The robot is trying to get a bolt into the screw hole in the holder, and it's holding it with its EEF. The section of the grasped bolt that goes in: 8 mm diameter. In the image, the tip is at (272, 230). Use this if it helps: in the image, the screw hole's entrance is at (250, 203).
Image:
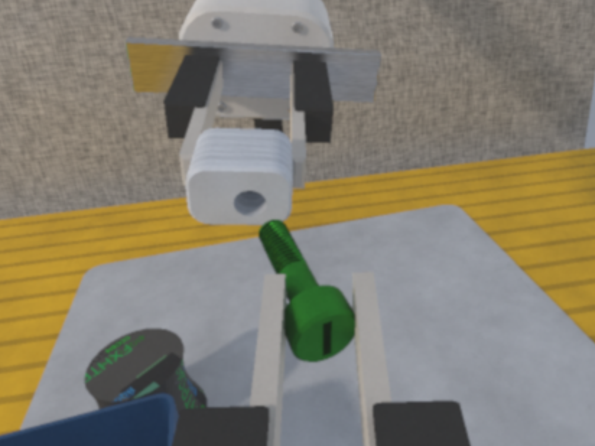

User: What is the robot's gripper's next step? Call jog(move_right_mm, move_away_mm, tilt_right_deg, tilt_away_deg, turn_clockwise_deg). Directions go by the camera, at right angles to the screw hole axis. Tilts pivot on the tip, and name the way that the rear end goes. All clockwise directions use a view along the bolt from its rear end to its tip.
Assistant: jog(-6.5, 1.9, -19, 4, 0)
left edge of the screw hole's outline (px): (233, 202)
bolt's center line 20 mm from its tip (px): (298, 282)
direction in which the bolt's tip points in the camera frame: [-0.40, -0.50, 0.76]
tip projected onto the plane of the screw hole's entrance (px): (273, 200)
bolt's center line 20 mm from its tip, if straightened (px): (269, 288)
